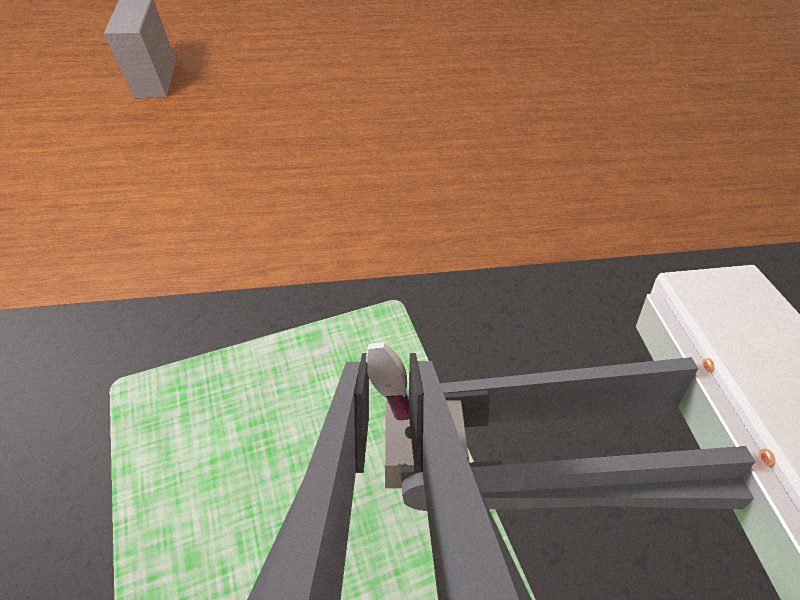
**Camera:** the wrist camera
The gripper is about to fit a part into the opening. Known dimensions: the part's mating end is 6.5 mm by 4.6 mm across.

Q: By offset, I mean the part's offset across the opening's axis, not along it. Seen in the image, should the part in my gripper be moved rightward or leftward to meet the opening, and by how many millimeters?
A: Rightward, 3.9 mm
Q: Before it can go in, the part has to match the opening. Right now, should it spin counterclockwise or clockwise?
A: counterclockwise
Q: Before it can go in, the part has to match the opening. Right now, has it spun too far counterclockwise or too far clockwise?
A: clockwise
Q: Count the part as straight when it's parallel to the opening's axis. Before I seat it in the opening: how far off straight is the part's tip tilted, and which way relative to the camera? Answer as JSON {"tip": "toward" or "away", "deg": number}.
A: {"tip": "toward", "deg": 5}
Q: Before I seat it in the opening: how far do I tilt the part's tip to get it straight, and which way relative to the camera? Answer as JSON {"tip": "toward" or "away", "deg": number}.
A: {"tip": "away", "deg": 5}
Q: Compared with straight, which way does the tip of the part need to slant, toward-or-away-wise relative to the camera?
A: Away from the camera
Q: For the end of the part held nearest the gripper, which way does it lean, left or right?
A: left
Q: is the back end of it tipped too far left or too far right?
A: left
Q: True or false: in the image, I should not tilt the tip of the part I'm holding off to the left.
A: False
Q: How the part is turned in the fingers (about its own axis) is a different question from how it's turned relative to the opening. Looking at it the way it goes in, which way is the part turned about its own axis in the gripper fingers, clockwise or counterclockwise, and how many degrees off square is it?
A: 9° clockwise
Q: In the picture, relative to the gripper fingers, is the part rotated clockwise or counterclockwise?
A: It's rotated clockwise.
